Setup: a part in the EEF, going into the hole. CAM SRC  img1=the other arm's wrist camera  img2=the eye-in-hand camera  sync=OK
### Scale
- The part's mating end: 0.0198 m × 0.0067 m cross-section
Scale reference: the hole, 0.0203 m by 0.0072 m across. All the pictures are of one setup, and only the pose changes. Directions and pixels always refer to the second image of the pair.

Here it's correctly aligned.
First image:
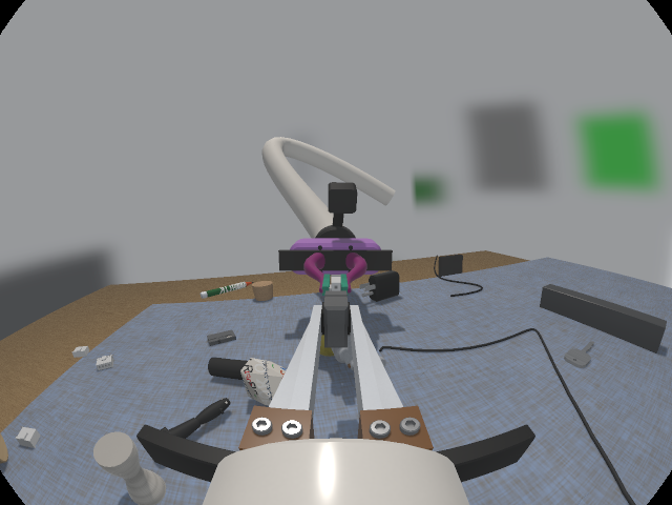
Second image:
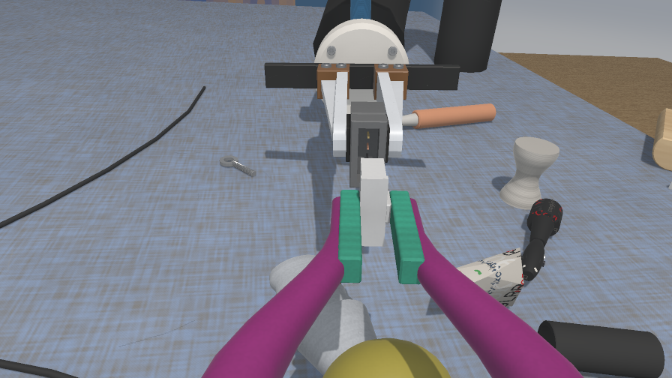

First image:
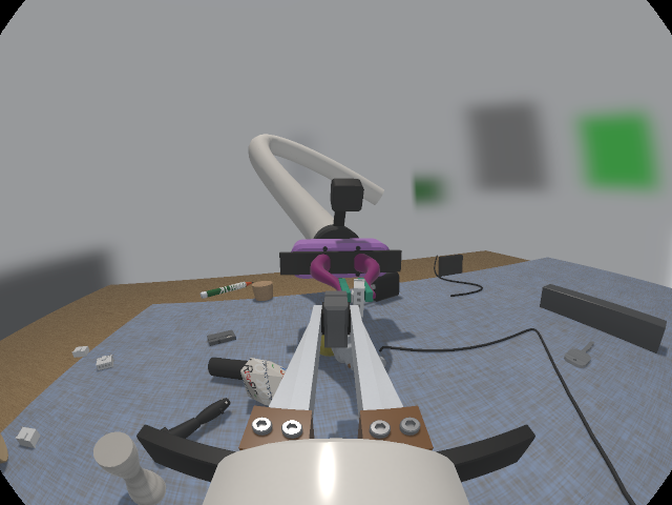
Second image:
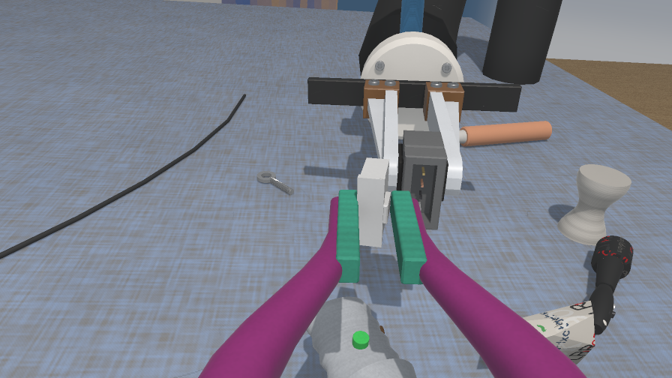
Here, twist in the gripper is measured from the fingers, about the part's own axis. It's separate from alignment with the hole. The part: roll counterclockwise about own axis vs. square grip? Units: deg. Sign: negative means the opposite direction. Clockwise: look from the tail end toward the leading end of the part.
1

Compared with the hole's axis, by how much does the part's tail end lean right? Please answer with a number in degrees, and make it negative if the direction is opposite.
-5

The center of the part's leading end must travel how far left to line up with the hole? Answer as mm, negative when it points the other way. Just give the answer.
-14

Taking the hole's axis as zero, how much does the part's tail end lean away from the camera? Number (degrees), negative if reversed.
-1

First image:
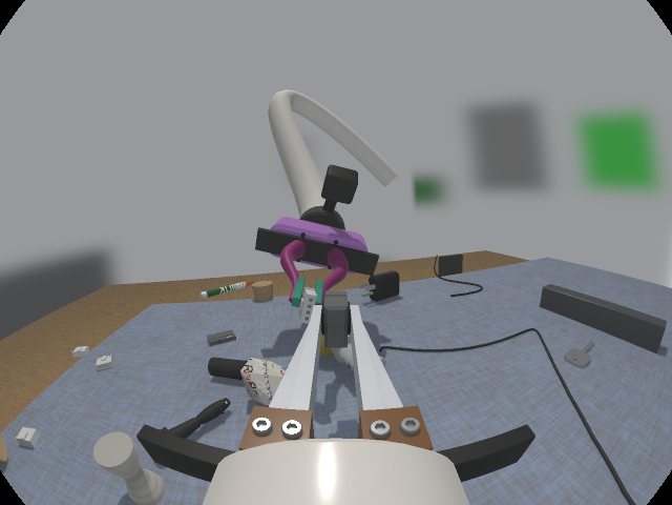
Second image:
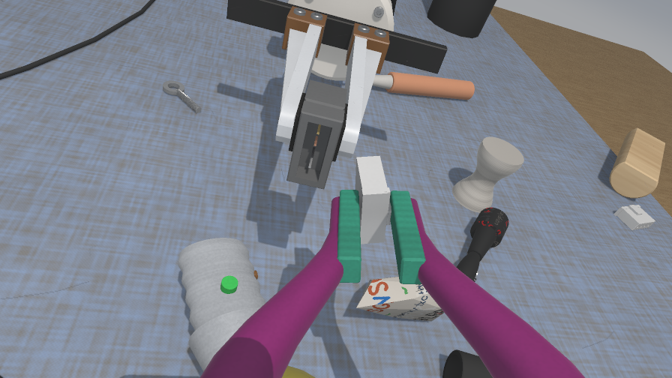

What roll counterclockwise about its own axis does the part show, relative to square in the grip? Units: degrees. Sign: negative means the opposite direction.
0

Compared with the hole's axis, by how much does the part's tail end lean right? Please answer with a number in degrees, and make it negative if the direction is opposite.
10

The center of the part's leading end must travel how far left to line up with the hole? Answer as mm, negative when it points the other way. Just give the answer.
17

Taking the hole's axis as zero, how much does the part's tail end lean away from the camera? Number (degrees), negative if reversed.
9

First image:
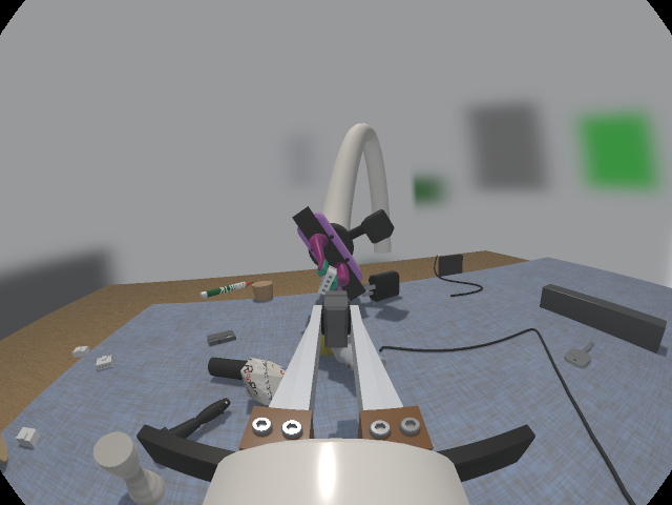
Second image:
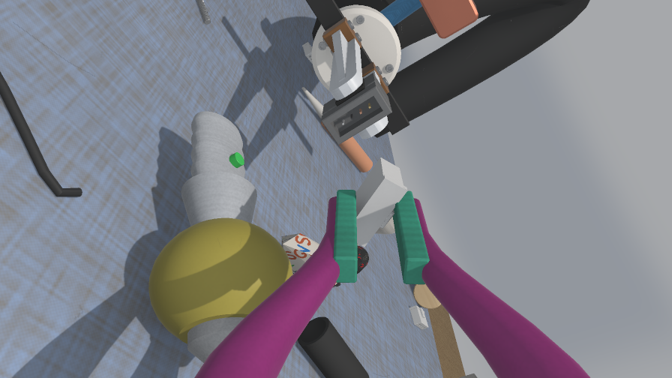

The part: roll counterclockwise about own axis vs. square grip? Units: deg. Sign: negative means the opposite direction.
-30

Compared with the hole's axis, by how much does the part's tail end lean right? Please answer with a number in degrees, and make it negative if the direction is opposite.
0

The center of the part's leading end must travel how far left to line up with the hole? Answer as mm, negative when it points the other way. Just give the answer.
4

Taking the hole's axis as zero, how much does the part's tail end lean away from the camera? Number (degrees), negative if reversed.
0

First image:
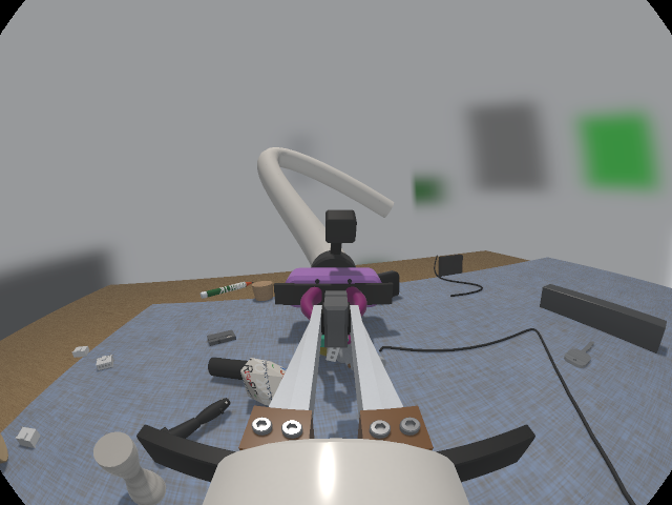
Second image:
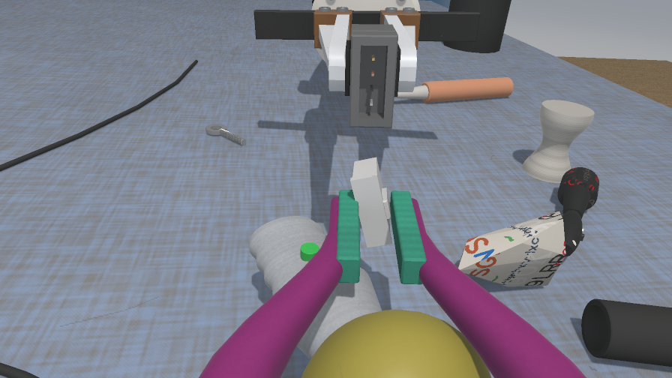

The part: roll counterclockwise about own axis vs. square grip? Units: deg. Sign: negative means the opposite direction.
14

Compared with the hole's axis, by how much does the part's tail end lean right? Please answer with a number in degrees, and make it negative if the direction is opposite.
-2

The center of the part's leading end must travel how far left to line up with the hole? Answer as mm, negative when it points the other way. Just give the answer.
-3

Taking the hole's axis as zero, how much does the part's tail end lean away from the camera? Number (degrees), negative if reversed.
-2
